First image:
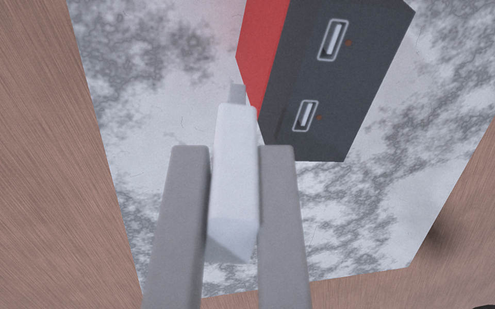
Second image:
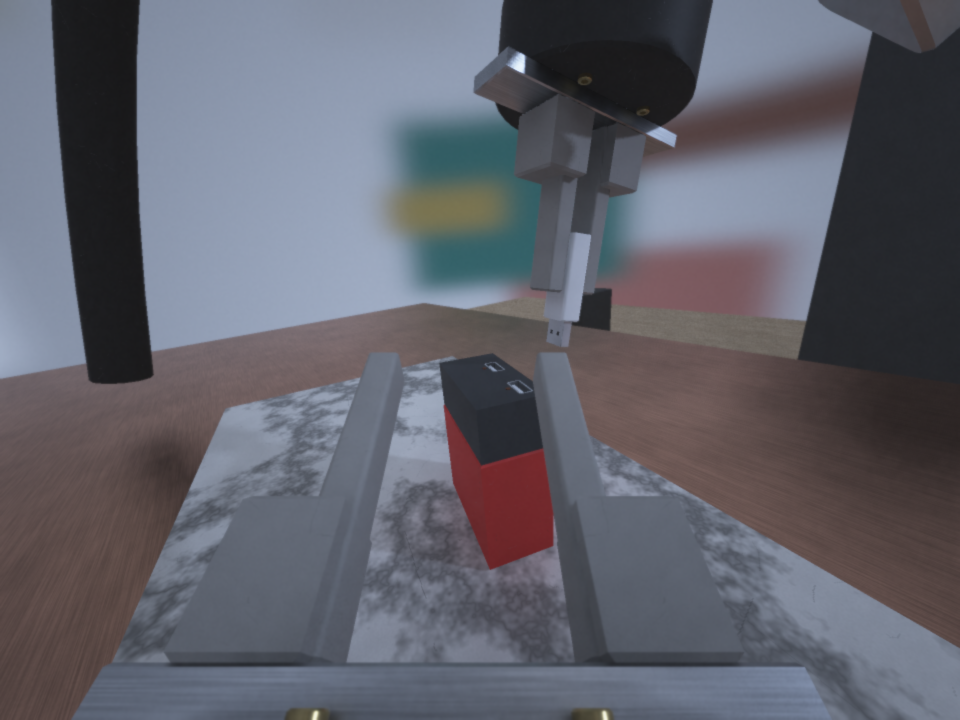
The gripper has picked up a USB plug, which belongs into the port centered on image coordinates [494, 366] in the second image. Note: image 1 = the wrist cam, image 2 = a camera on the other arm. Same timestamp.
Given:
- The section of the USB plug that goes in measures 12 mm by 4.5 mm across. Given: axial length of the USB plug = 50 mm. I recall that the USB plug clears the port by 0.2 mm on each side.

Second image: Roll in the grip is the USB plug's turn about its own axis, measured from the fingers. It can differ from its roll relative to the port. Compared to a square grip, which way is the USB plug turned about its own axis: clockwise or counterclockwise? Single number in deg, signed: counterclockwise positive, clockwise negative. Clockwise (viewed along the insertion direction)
-8
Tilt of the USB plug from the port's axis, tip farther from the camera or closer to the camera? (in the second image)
closer
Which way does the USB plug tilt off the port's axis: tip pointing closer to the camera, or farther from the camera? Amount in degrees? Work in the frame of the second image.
closer, 6°
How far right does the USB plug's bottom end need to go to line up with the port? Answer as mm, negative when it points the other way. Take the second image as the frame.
-30.6
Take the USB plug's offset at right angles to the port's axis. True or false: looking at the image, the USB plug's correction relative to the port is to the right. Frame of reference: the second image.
False
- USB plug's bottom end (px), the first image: [235, 100]
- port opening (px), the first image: [304, 116]
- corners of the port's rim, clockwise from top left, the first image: [303, 101], [316, 102], [306, 130], [293, 129]
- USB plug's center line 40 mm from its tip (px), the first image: [231, 206]
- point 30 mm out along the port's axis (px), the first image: [333, 178]
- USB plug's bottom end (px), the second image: [557, 344]
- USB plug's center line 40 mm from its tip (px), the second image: [568, 257]
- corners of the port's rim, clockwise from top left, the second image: [485, 364], [494, 362], [503, 369], [494, 371]
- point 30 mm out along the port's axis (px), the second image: [490, 306]
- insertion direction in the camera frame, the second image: [0.08, 0.95, 0.31]
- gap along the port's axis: 9.5 mm
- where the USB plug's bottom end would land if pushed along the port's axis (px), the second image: [557, 363]
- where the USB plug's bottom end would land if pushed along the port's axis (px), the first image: [230, 82]
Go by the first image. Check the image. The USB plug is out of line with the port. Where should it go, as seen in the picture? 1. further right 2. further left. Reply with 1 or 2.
1
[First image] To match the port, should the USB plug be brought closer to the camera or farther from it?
Farther
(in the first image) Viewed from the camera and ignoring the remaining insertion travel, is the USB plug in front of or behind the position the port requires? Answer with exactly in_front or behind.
in_front
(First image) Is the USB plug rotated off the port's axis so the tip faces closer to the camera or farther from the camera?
farther
